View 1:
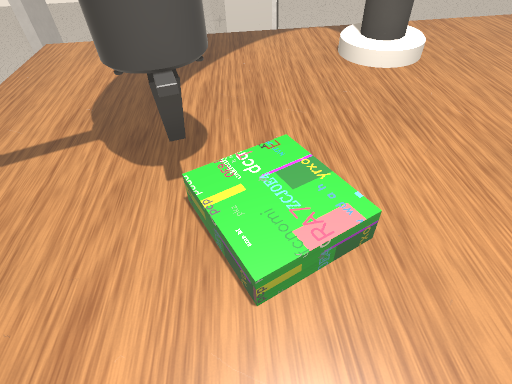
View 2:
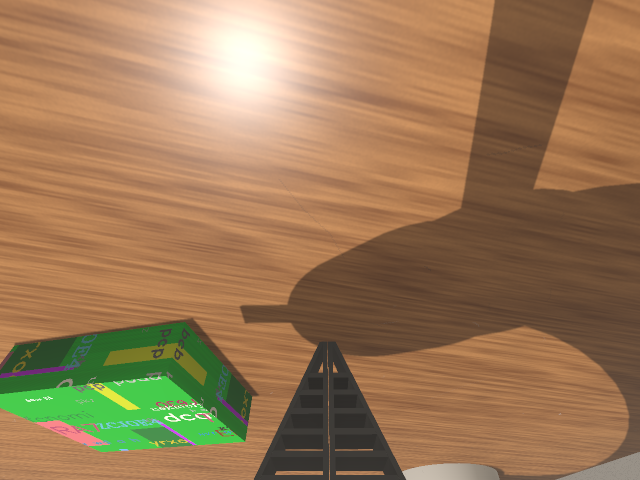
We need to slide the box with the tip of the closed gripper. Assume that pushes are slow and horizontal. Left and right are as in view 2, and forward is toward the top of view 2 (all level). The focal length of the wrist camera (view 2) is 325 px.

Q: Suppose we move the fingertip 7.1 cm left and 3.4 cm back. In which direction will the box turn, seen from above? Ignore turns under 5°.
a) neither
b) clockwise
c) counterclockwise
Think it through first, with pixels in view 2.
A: The push goes from [327, 349] to [168, 388].
In view 2, it goes mostly left.
The center of mass is at [137, 396].
The push's line passes through the center of mass.
Pushing left, through the center of mass, slides it with almost no turn.
Answer: a
